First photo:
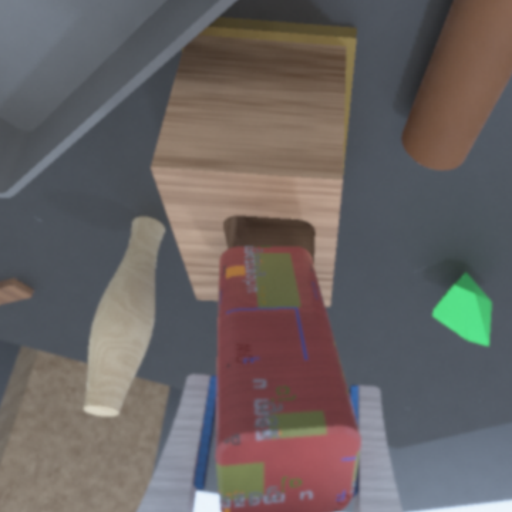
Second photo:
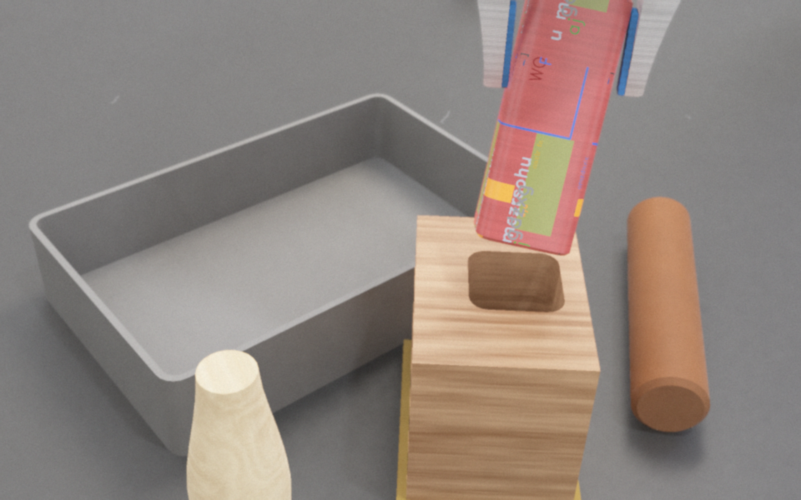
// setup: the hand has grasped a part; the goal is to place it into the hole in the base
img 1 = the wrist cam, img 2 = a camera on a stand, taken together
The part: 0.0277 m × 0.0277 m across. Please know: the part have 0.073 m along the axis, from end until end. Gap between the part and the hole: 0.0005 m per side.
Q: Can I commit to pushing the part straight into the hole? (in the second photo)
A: Not yet. Swing the part's back end 7 degrees to the left and 27 degrees toward the viewer, pivoting on its tip. Turn it 3 degrees anticlockwise, as seen from its back end. Then push it straight in.

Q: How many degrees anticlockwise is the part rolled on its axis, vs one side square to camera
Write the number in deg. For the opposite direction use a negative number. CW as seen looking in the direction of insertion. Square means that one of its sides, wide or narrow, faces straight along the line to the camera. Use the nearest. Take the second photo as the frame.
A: 7

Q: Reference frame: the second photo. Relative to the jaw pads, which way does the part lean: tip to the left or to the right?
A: Left
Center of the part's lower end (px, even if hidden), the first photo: (266, 284)
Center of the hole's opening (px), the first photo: (270, 245)
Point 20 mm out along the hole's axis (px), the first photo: (265, 298)
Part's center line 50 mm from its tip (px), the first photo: (279, 399)
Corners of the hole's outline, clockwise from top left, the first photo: (220, 214), (315, 220), (313, 272), (231, 267)
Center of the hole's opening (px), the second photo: (515, 280)
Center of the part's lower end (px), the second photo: (519, 239)
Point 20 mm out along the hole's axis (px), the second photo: (521, 227)
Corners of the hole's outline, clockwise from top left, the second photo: (467, 250), (557, 253), (566, 313), (469, 309)
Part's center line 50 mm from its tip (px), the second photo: (560, 72)
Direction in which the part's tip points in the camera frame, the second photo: [-0.21, 0.96, 0.20]
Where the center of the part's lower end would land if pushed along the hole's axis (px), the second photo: (514, 279)
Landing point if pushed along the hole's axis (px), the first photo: (270, 244)

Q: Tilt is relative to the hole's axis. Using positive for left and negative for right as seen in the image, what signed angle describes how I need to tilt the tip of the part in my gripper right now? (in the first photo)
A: -7°

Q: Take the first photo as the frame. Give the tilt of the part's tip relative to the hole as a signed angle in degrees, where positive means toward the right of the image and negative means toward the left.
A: -7°

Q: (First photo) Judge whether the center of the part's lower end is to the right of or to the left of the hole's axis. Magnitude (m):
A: 0.000 m
